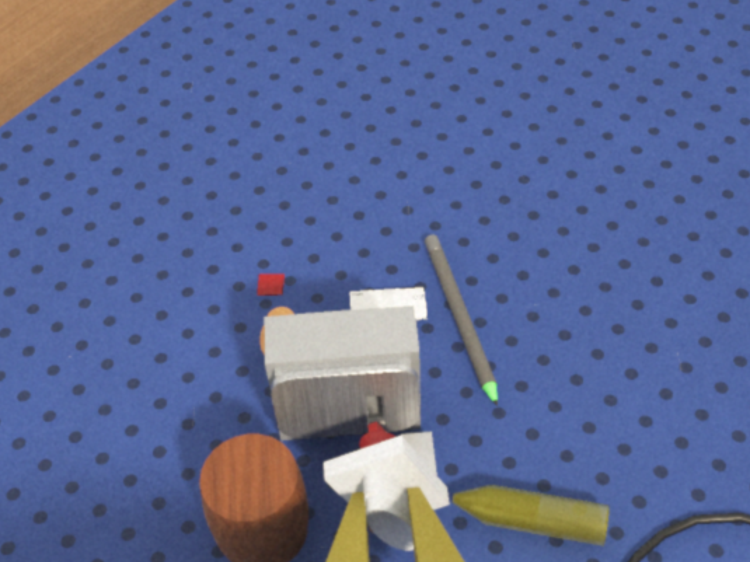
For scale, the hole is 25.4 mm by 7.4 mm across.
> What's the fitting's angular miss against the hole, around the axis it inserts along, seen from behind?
23 degrees counterclockwise
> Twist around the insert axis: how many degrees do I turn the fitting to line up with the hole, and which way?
23°, clockwise
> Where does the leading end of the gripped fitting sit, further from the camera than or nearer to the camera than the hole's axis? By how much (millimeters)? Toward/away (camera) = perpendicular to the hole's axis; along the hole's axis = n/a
further, 1.8 mm
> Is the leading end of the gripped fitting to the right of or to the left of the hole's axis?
right
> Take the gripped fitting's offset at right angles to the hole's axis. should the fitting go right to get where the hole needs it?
no
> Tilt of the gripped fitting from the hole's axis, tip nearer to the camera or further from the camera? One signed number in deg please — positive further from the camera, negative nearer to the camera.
+3
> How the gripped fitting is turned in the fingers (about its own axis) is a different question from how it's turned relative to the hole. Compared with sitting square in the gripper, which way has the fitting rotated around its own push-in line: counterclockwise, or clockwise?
It has rotated counterclockwise, by 23 degrees.
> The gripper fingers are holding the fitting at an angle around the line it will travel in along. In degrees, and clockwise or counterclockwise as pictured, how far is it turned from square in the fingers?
23 degrees, counterclockwise
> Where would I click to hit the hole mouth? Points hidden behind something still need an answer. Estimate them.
x=375, y=410
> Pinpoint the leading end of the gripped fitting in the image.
x=382, y=433
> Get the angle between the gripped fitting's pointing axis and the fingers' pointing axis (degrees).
32°
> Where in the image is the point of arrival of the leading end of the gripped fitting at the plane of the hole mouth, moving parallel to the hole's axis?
x=380, y=411
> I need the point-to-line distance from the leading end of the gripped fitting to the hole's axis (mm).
2.9 mm
